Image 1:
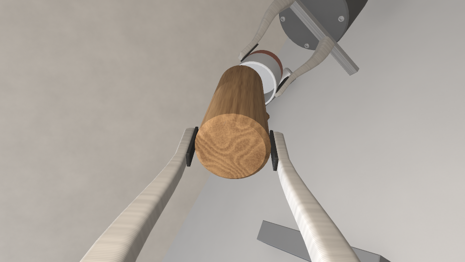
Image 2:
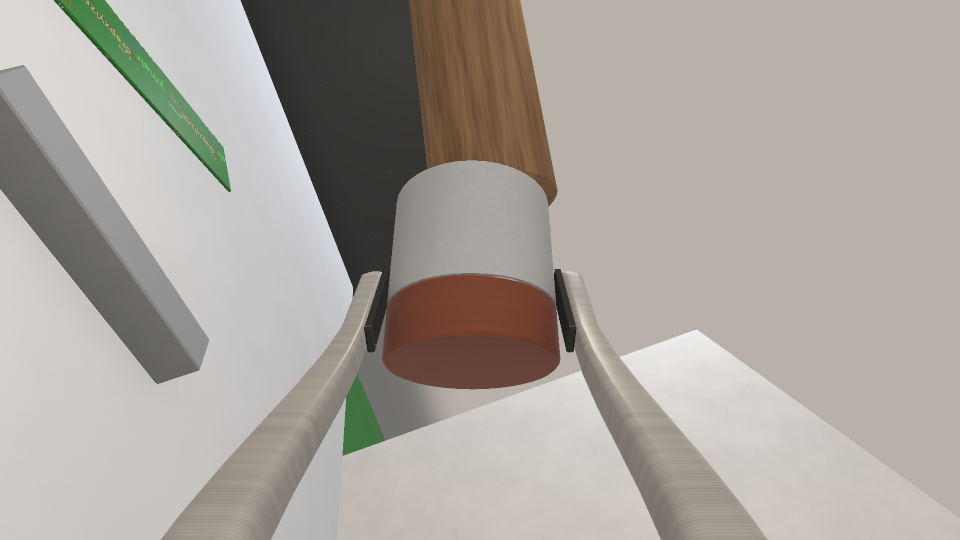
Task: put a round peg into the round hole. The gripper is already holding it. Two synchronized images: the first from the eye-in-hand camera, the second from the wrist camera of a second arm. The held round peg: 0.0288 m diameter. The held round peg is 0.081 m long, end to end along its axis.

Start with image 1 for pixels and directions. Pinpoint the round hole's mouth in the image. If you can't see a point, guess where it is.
(252, 85)
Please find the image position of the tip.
(240, 86)
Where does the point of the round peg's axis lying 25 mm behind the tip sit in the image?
(239, 99)
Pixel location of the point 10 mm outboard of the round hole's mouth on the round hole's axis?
(248, 91)
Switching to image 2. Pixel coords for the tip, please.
(495, 210)
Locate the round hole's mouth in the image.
(472, 209)
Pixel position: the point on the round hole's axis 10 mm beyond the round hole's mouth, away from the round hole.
(472, 172)
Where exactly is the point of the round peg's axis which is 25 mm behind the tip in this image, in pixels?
(481, 116)
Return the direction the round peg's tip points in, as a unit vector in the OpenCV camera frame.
[0.13, 0.95, -0.30]
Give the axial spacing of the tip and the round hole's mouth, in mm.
2.9
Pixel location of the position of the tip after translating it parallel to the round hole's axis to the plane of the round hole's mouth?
(496, 221)
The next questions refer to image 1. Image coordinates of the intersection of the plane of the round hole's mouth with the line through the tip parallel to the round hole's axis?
(242, 84)
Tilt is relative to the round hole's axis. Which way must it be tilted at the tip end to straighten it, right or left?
right
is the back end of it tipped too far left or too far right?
right
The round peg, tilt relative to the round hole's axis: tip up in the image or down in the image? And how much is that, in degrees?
3 degrees down
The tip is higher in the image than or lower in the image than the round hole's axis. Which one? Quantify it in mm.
0.0 mm
